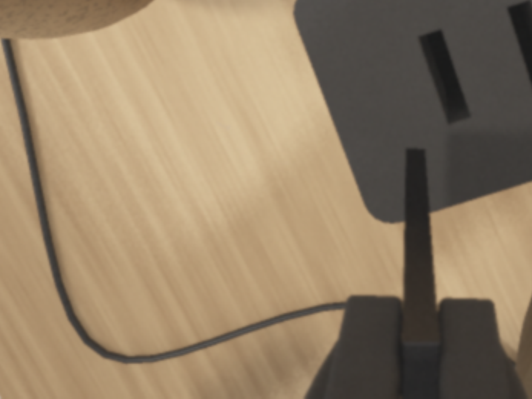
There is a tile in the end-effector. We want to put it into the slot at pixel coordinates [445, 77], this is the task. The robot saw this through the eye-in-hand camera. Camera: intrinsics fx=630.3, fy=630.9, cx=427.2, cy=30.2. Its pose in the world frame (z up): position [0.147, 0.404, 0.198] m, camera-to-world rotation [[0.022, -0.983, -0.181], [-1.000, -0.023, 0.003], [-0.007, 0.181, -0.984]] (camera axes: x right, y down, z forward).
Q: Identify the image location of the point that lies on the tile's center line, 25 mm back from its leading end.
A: [415, 258]
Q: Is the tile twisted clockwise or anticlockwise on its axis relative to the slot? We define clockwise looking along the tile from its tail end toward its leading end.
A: clockwise
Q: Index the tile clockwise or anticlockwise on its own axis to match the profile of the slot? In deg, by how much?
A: anticlockwise, 20.3 degrees
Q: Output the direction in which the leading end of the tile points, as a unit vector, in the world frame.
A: [-0.04, 0.04, -1.00]
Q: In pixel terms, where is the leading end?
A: [414, 193]
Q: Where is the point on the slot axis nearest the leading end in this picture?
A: [446, 93]
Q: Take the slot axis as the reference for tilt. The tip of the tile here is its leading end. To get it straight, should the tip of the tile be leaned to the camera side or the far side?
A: Lean it 2.3° to the camera side.
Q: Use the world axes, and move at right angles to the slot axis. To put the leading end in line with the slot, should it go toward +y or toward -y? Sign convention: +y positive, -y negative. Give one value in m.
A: -0.006
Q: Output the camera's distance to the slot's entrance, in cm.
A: 13.0 cm
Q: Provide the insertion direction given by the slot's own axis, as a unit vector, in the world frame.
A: [0.00, 0.00, -1.00]
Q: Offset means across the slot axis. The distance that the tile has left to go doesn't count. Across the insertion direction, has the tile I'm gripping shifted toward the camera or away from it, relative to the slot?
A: It has shifted away from the camera.
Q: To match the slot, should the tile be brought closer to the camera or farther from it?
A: Closer
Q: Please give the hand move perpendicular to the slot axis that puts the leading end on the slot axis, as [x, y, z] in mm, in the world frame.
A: [20.3, -5.7, 0.0]
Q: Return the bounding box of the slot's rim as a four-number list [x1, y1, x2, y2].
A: [418, 29, 471, 124]
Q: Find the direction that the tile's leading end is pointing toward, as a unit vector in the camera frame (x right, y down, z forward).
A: [-0.03, -0.14, 0.99]
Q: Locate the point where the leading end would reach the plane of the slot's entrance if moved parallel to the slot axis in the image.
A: [415, 170]
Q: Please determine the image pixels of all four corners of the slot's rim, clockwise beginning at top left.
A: [418, 37], [441, 29], [471, 117], [448, 124]
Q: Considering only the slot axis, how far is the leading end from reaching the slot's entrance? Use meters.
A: Can't tell exactly when looking along the axis: roughly 0.006 to 0.020 m. A look from the side would settle it.
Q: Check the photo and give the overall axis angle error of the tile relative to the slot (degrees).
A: 3.1 degrees
